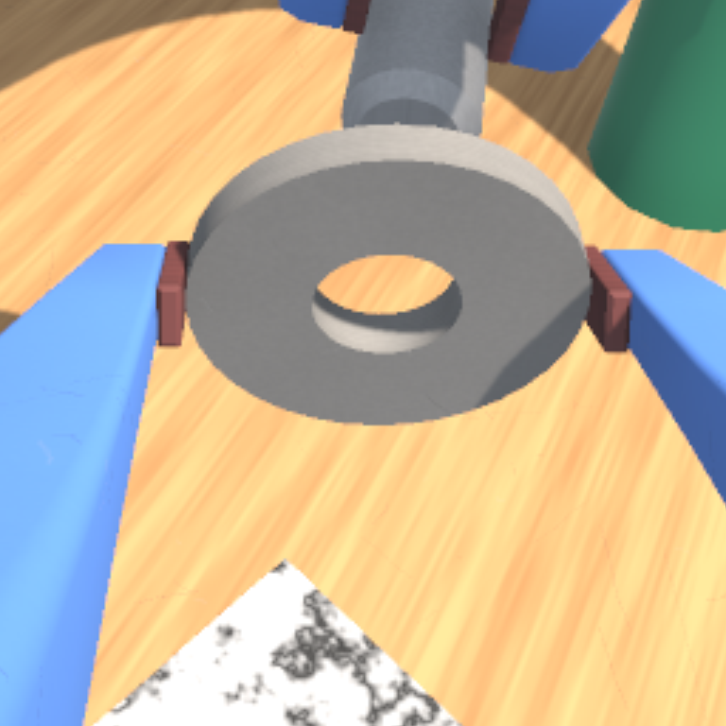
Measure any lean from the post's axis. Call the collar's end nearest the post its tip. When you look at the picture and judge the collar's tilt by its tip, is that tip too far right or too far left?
The tip is too far left.
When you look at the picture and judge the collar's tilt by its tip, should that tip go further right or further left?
The tip should go further right.
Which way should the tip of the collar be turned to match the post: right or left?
Right
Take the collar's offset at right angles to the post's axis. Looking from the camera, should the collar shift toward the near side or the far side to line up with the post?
Near side
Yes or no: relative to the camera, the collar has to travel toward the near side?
Yes
